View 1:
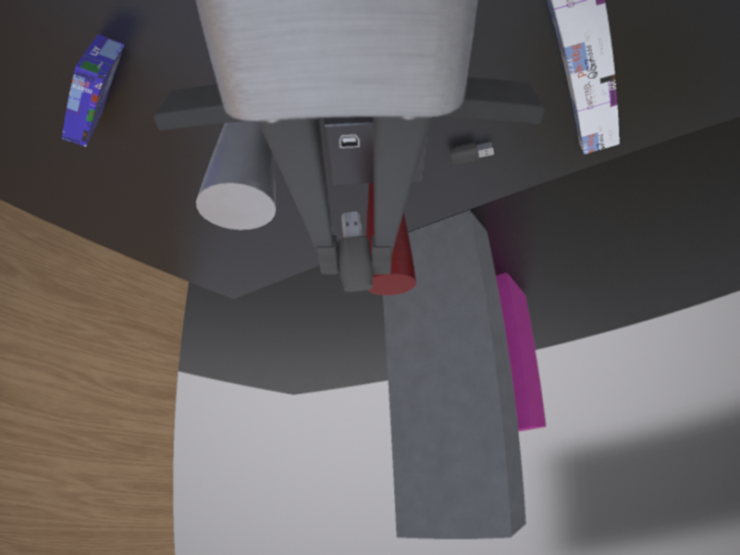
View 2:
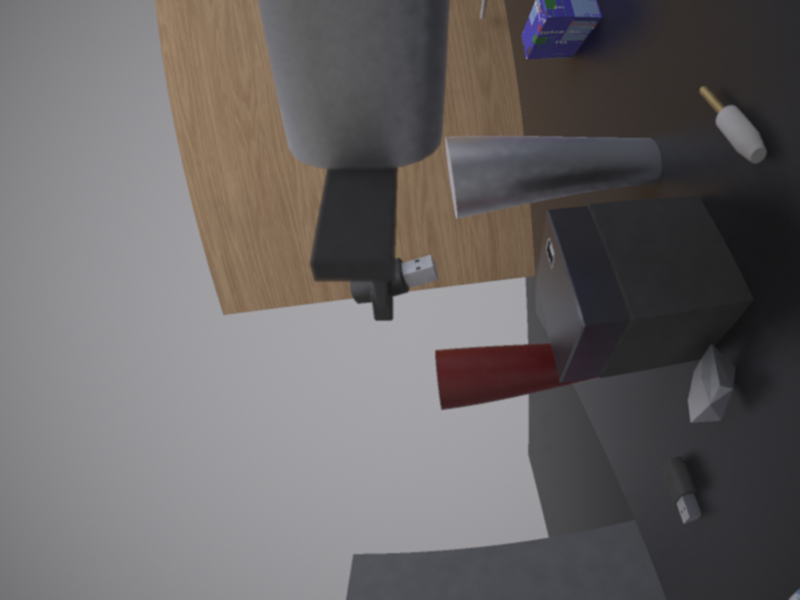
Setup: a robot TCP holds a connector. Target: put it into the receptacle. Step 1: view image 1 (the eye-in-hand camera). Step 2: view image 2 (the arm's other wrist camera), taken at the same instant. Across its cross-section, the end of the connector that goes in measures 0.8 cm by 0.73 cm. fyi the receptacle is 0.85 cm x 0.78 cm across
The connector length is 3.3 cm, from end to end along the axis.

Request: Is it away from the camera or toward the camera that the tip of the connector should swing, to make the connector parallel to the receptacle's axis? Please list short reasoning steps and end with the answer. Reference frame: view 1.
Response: If it were straight, the connector would be seen about 56° from end-on
It's seen about 65° from end-on
Its tail end leans 65 - 56 = 9° away from the camera, so its tip points toward the camera
Final answer: Away

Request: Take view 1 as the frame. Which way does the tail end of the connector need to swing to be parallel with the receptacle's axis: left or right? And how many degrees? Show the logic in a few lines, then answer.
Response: Tip at (350, 215)
30 mm back along its center line: (357, 281)
If it were straight, that would be at (352, 277)
The difference has a component of 5.3 px right
At about 2.48 px/mm, that's 5.3 / 2.48 = 2.1 mm
Its tail end leans asin(2.1 / 30) = 4° that way, so its tip points left
Final answer: Left, 4°

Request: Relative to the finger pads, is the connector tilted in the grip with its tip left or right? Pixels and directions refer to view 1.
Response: Left

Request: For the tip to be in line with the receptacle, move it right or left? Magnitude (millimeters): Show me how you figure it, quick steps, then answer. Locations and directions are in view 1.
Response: Tip at (350, 215), receptacle at (349, 141)
Gap along the axis ≈ 44.6 mm
Pushed straight in, it lands at (349, 141)
Its miss has a component of 0.3 px left
Scale that way ≈ 2.02 px/mm
Offset = 0.3 / 2.02 = 0.1 mm
Final answer: Right, 0.1 mm

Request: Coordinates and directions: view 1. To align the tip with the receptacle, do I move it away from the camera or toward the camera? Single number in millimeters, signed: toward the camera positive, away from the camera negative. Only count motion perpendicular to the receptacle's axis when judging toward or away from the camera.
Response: 0.1
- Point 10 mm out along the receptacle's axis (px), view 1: (349, 155)
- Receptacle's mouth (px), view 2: (550, 252)
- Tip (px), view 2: (434, 266)
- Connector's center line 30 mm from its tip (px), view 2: (361, 287)
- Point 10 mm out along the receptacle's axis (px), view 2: (525, 255)
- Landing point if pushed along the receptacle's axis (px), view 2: (550, 252)
